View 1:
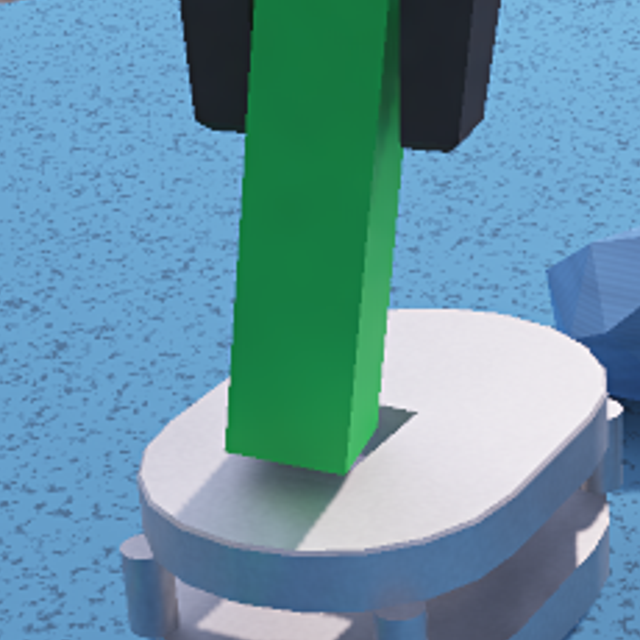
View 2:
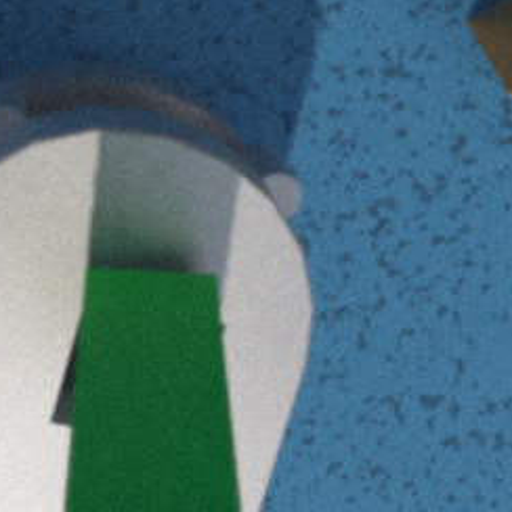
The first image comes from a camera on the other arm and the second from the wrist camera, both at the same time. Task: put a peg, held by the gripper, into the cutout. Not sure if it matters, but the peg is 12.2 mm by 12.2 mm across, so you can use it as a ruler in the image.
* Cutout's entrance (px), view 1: (325, 428)
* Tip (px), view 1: (302, 439)
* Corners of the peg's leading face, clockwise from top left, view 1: (261, 405), (377, 427), (345, 475), (224, 452)
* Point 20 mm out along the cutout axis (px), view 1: (312, 245)
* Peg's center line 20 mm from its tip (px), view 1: (317, 250)
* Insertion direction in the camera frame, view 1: [0.02, 0.88, 0.48]
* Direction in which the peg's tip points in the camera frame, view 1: [-0.12, 0.90, 0.43]
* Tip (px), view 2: (149, 329)
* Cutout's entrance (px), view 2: (137, 373)
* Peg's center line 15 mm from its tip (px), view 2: (149, 431)
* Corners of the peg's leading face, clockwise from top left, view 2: (85, 267), (216, 274), (212, 390), (83, 383)
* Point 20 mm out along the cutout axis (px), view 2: (168, 506)
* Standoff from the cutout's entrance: 1.4 mm
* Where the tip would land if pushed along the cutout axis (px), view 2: (147, 322)
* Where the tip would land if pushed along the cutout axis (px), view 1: (303, 451)
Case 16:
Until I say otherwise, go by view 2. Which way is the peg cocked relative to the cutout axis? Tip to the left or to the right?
Right
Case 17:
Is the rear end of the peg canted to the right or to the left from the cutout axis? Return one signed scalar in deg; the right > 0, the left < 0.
-8.1
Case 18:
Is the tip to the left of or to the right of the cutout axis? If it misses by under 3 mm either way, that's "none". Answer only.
none
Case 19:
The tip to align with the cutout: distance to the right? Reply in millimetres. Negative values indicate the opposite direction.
-2.1
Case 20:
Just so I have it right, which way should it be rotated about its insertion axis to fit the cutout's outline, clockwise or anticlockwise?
Clockwise
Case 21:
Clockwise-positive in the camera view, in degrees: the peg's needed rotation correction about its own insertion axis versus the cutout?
14.7°
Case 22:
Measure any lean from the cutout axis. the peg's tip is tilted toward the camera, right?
yes
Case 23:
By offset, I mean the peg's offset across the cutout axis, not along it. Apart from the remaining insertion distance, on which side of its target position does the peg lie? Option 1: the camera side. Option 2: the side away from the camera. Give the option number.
1
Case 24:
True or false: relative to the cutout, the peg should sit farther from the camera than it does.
True
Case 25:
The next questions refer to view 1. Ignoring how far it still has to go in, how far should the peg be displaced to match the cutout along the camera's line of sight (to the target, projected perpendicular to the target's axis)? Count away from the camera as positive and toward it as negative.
+4.7 mm
